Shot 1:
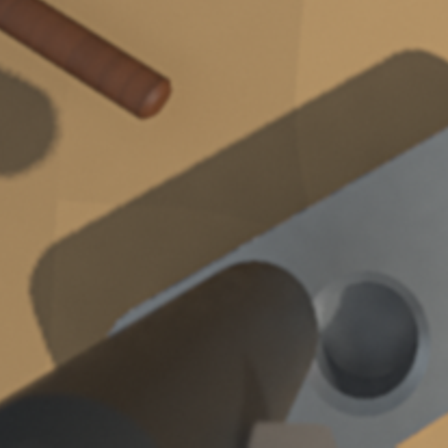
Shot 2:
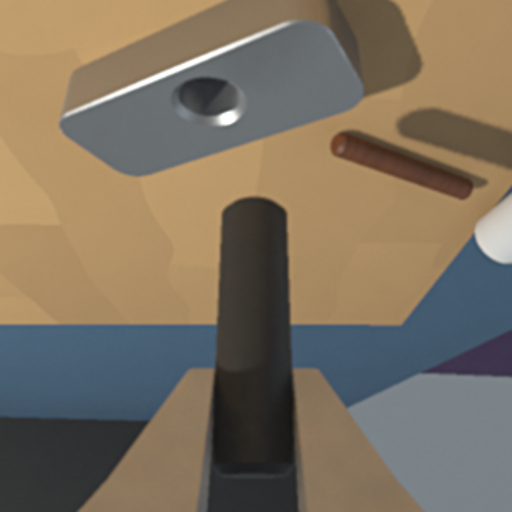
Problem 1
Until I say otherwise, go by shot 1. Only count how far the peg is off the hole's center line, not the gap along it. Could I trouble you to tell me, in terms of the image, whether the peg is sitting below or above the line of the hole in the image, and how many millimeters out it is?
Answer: Above, 8.0 mm

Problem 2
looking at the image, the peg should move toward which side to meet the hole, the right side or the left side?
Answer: the right side
